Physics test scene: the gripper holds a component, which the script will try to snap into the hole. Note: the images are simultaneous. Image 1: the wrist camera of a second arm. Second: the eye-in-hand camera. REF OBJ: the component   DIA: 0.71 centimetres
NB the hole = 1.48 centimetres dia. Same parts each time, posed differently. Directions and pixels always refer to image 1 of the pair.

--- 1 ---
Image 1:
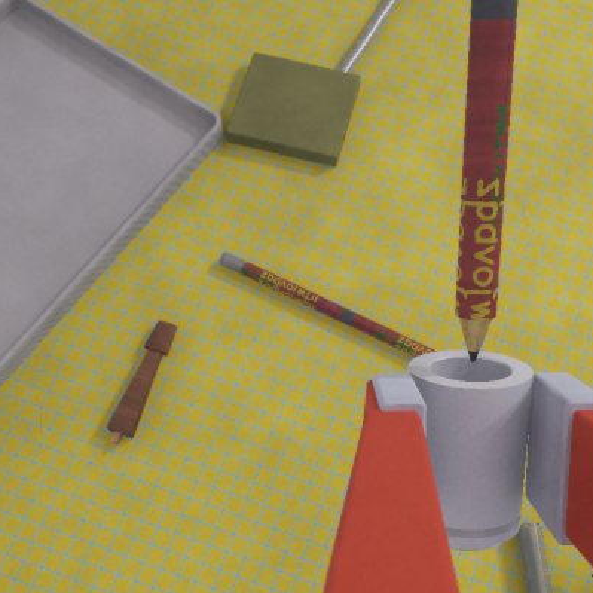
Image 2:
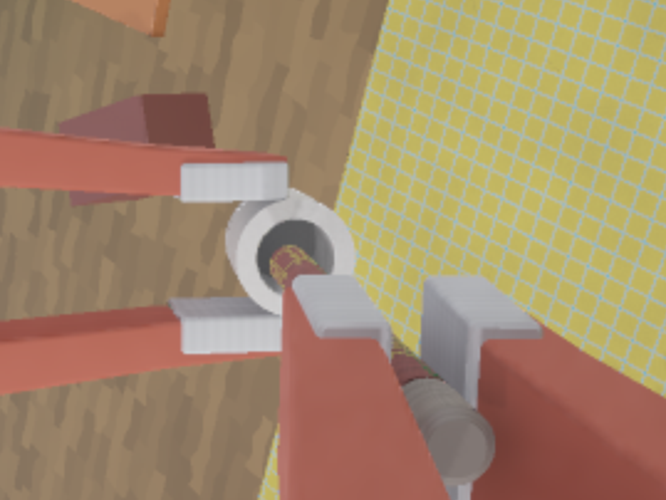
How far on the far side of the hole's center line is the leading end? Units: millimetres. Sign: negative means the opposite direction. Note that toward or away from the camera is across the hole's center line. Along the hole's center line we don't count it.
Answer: -2.4
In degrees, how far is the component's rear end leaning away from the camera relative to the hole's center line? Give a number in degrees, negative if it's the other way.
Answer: 0
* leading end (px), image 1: [472, 361]
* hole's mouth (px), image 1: [469, 368]
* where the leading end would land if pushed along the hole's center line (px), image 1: [472, 372]

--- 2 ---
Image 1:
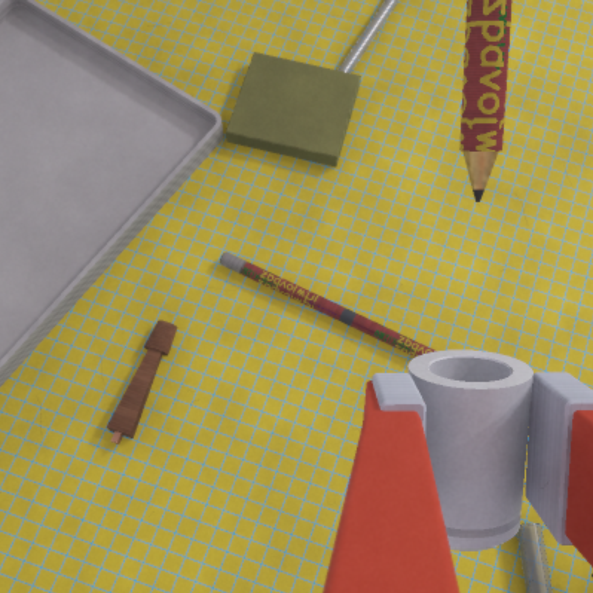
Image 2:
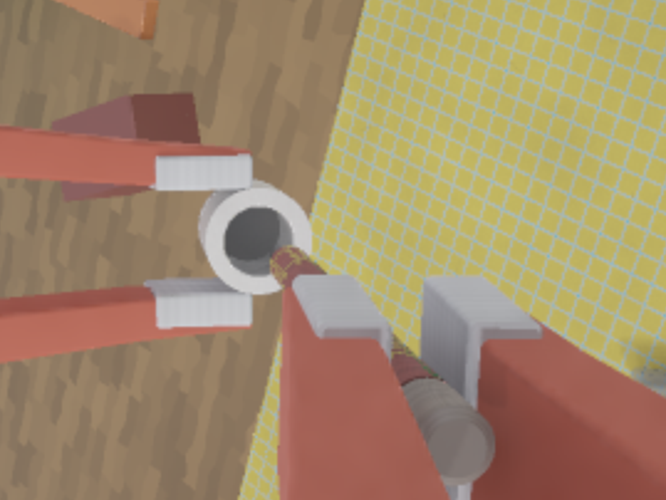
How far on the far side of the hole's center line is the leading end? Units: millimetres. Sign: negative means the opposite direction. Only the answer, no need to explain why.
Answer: 1.8
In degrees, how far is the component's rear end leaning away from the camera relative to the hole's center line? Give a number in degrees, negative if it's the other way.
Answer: 0
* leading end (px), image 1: [477, 201]
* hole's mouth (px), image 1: [469, 368]
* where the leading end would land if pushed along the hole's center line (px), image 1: [468, 364]

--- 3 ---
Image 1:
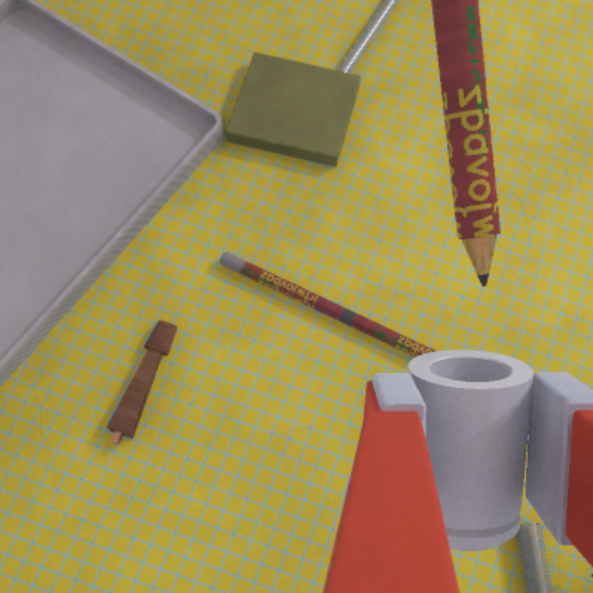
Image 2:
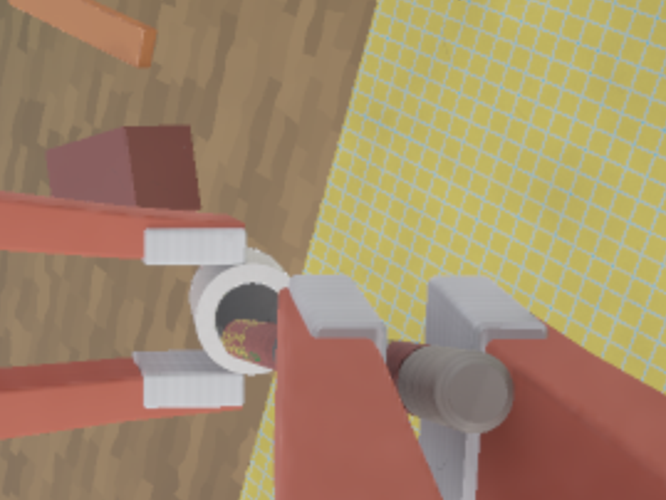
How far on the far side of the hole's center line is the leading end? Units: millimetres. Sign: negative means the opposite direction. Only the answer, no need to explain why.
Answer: -4.6
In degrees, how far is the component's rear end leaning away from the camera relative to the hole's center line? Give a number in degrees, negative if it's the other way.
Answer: 3
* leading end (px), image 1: [484, 286]
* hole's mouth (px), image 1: [469, 368]
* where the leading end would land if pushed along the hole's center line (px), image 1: [478, 376]

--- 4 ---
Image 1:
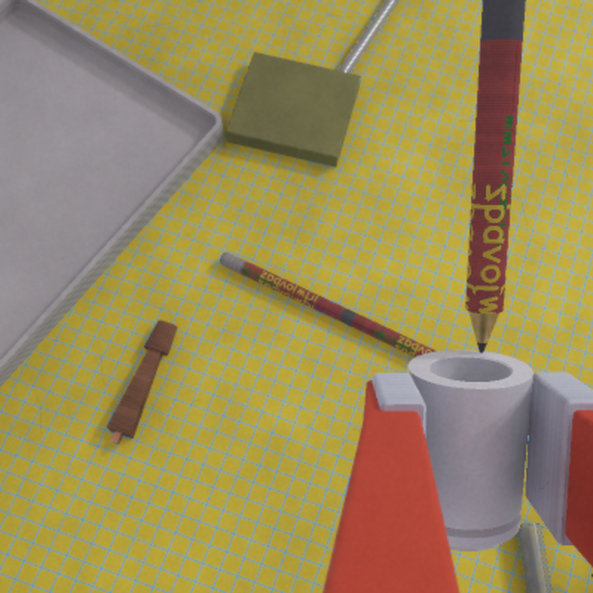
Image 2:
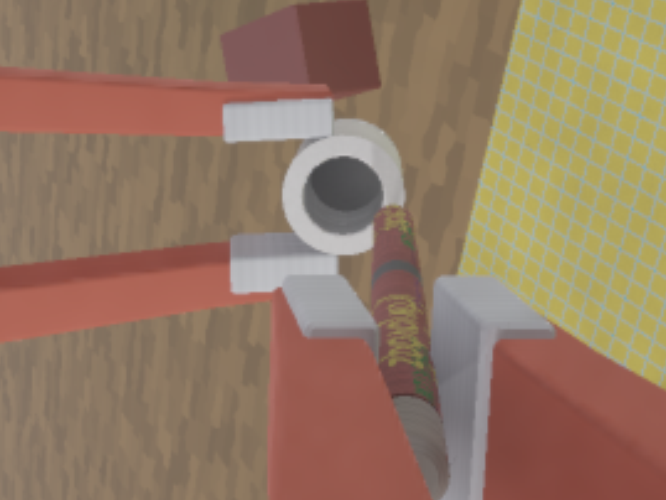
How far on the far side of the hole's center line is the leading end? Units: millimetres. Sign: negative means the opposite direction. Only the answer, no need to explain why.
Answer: 9.6
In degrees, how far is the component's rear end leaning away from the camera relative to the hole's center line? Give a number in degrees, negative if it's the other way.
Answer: 0
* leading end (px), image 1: [481, 352]
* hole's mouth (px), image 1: [469, 368]
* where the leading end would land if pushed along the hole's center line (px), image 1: [481, 353]

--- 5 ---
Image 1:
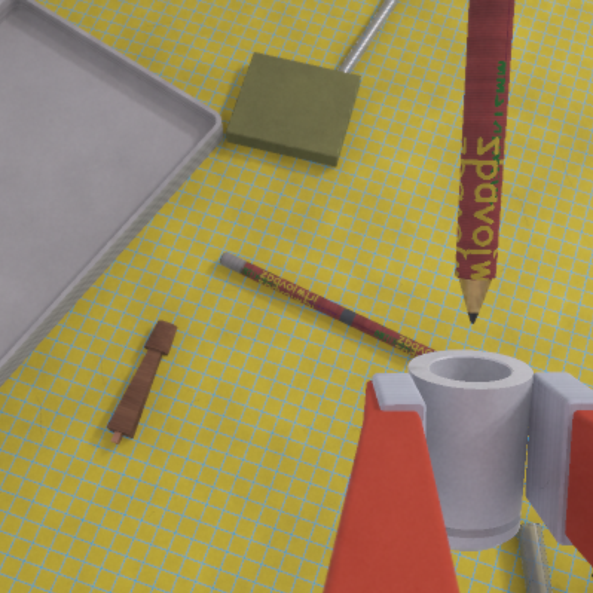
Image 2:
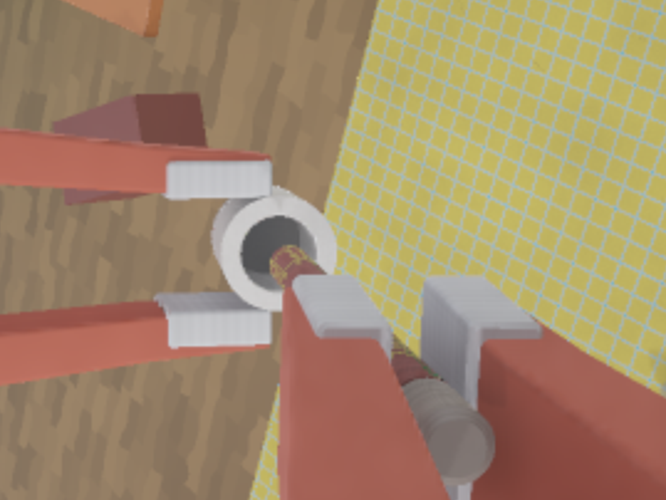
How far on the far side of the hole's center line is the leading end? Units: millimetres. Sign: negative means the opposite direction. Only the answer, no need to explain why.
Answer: 0.0
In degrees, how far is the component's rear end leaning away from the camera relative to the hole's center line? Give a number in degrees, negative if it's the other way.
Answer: 0
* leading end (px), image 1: [472, 323]
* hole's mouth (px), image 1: [469, 368]
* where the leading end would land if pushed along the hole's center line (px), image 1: [469, 368]
